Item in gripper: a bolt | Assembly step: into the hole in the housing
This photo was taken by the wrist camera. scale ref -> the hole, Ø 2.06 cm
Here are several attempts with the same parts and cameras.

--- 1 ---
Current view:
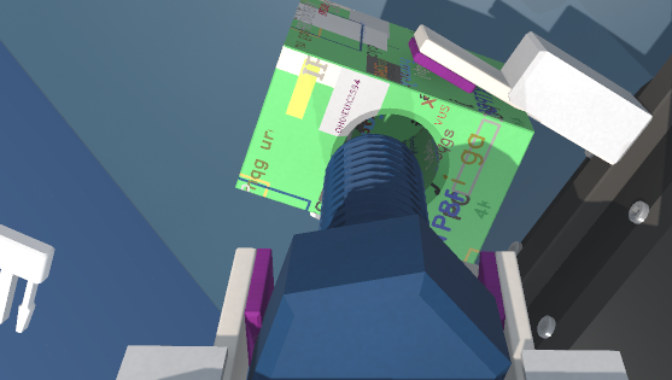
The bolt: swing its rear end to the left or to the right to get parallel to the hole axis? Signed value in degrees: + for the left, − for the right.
1
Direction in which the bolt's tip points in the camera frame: [-0.02, -0.34, 0.94]
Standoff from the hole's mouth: 3.2 mm

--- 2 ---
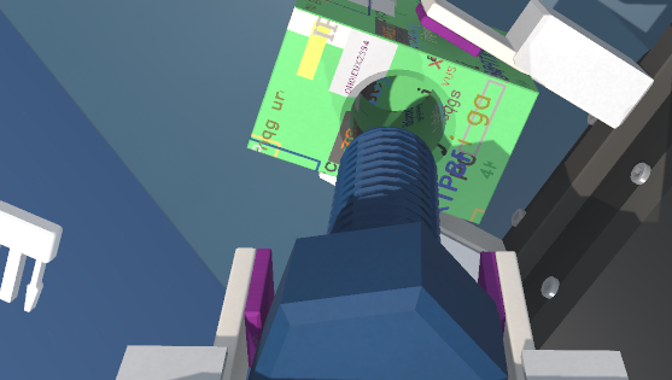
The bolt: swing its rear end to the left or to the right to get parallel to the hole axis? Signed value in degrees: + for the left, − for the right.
-2
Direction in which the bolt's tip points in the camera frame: [0.03, -0.38, 0.92]
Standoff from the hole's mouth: 10.2 mm

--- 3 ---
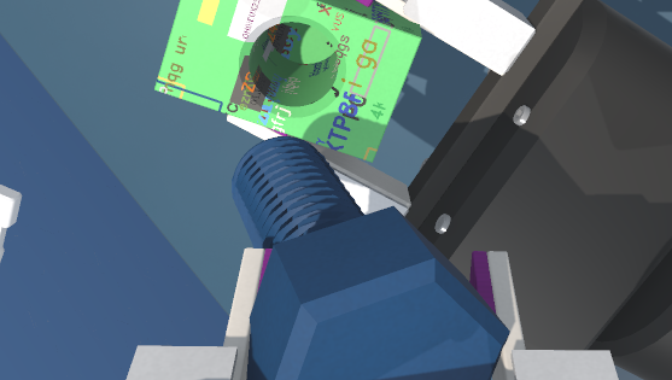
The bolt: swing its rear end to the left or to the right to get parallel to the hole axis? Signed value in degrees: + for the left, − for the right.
18
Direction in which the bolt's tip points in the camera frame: [-0.34, -0.32, 0.88]
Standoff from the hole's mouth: 31.2 mm
